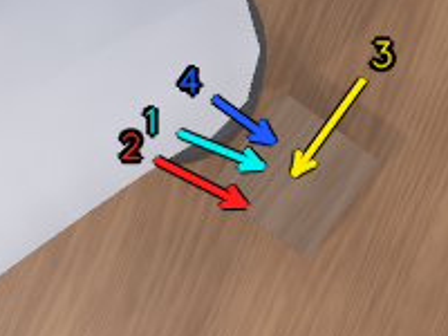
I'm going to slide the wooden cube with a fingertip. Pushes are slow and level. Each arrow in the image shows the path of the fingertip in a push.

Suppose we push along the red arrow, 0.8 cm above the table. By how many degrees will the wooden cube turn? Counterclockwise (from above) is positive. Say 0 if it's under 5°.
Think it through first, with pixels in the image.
The push goes from (157, 160) to (243, 204).
In the image, it goes mostly right.
The center of mass is at (293, 176).
The push's line passes below the center of mass.
Pushing right, below the center of mass, turns it counterclockwise.
Answer: 15
